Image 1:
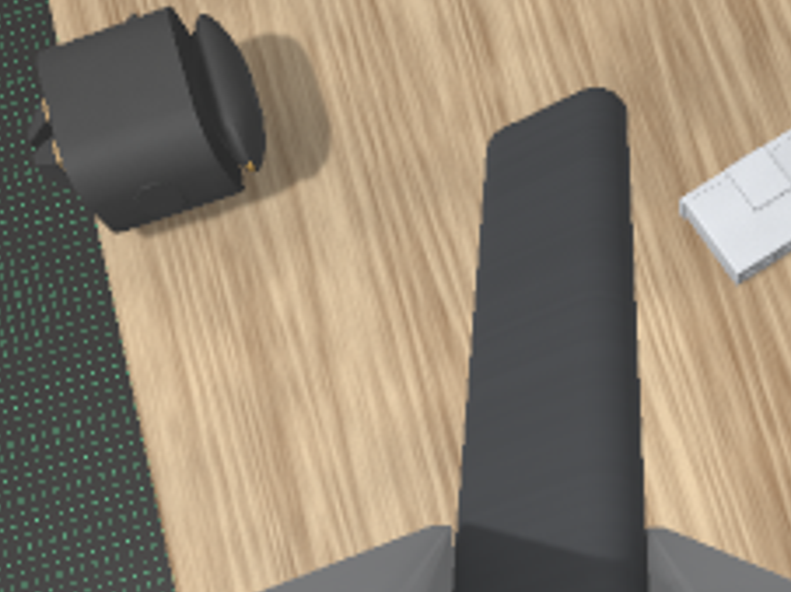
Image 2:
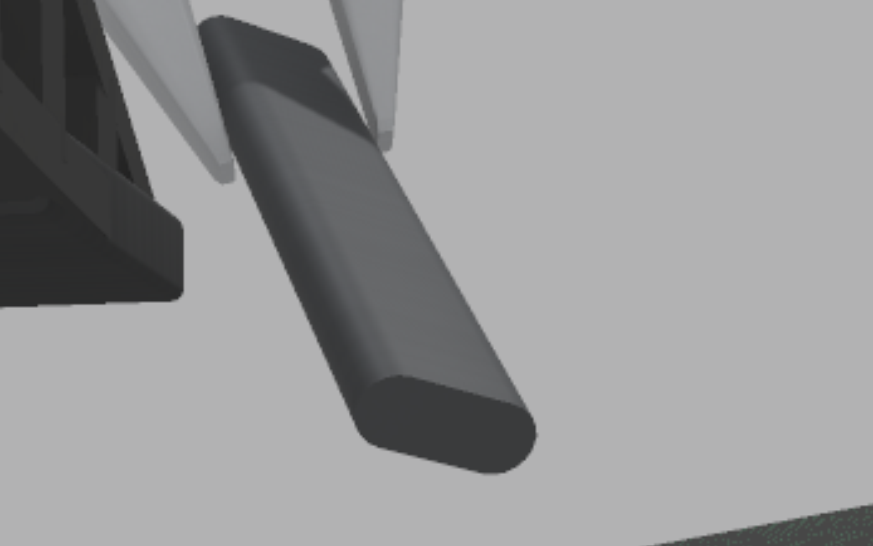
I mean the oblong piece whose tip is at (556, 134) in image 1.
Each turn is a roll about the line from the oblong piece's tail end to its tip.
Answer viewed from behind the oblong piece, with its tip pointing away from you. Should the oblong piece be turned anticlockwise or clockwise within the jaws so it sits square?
Clockwise
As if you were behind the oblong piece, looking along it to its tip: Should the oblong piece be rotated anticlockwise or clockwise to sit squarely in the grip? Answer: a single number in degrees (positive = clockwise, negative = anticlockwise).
29.6
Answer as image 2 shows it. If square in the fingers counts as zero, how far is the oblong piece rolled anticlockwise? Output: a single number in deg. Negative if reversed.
-29.6
